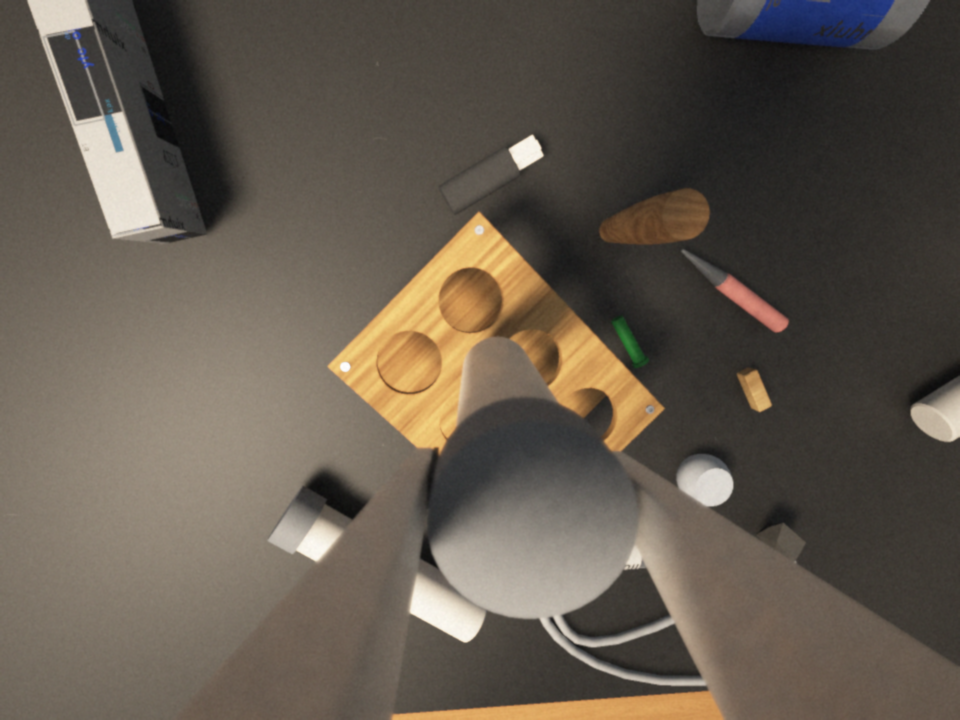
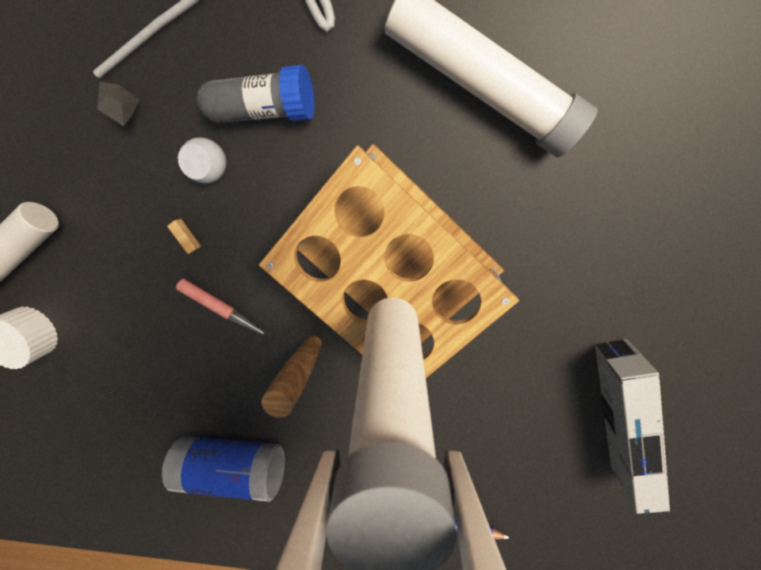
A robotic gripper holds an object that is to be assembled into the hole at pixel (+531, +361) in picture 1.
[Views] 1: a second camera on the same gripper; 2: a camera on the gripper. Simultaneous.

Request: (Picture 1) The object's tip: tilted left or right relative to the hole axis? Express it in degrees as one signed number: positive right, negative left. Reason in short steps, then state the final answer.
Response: Tip at (496, 369)
50 mm back along its center line: (503, 400)
If it were straight, that would be at (520, 401)
The difference has a component of 16.4 px left
At about 3.27 px/mm, that's 16.4 / 3.27 = 5.0 mm
Its back end leans asin(5.0 / 50) = 6° that way, so its tip points right
=> 6

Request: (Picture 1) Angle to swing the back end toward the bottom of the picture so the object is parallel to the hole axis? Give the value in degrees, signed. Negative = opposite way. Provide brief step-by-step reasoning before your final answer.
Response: Tip at (496, 369)
50 mm back along its center line: (503, 400)
If it were straight, that would be at (520, 401)
The difference has a component of 1.3 px toward the top of the picture
At about 3.22 px/mm, that's 1.3 / 3.22 = 0.4 mm
Its back end leans asin(0.4 / 50) = 0° that way
=> 0

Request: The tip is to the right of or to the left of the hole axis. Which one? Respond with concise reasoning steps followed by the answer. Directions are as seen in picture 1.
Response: Tip at (496, 369), hole at (531, 361)
Gap along the axis ≈ 23.7 mm
Pushed straight in, it lands at (488, 359)
Its miss has a component of 42.4 px left
Scale that way ≈ 2.21 px/mm
Offset = 42.4 / 2.21 = 19.2 mm
=> left
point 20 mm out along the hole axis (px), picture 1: (541, 369)
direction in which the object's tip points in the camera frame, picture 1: [0.00, -0.16, 0.99]
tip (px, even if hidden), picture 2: (392, 320)
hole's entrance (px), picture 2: (365, 301)
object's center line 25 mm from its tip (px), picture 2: (392, 342)
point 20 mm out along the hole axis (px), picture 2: (359, 315)
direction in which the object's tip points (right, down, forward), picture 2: [0.04, -0.34, 0.94]
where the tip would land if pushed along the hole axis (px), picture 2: (396, 303)
